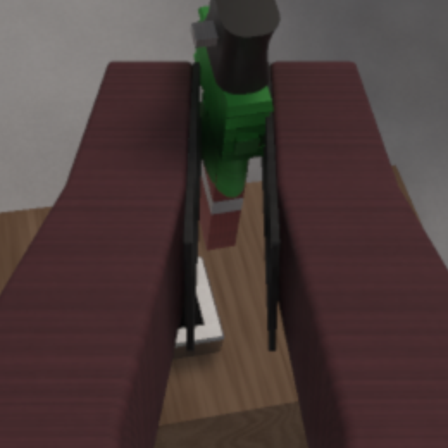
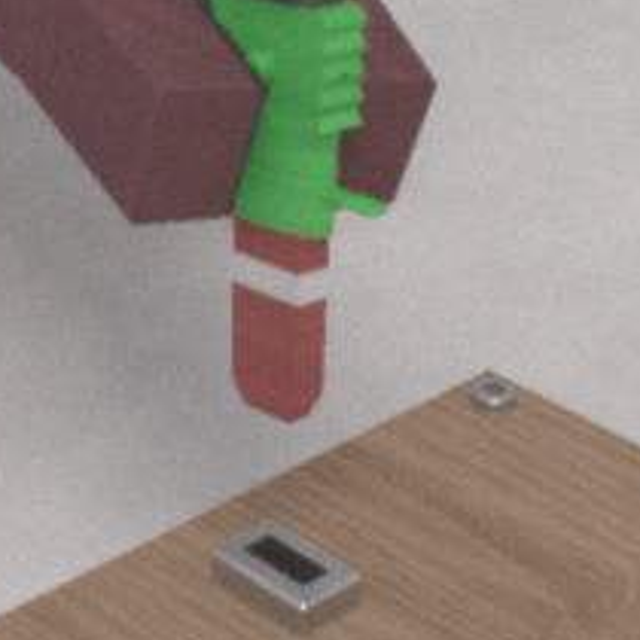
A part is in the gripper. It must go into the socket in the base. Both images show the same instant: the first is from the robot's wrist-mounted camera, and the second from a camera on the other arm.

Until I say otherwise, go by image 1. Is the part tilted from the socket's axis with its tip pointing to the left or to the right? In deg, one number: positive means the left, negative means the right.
-3
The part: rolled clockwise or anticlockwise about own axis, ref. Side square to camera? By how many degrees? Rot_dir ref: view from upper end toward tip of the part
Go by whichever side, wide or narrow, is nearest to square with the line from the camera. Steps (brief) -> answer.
Across its tip, its midline runs from (202,230) to (221,226)
Square to the camera, that would run from (202,227) to (221,229)
So it's rolled about 19° anticlockwise
=> 19 deg anticlockwise
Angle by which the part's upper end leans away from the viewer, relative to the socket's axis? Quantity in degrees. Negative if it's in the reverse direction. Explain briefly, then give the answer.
If it were straight, the part would be seen about 36° from end-on
It's seen about 29° from end-on
Its upper end leans 36 - 29 = 7° toward the viewer, so its tip points away from the viewer
=> -7
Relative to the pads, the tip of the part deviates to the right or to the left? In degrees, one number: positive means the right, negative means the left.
-4
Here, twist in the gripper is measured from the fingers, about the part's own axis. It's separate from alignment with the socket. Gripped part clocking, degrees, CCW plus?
+13°
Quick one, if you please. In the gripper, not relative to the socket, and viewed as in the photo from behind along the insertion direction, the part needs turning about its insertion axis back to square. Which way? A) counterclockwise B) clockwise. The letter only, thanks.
B
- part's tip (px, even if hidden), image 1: (212,228)
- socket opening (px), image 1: (184,299)
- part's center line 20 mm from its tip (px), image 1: (222,148)
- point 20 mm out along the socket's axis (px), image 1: (200,220)
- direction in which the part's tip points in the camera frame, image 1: [-0.06, 0.60, 0.80]
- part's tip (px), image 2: (276,410)
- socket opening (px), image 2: (285,560)
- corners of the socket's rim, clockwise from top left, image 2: (241,548), (269,533), (330,571), (303,587)
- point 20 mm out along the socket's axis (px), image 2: (291,392)
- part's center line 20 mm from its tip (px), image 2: (281,209)
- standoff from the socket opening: 18.5 mm
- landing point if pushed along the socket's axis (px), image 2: (271,564)
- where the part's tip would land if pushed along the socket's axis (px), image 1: (196,300)
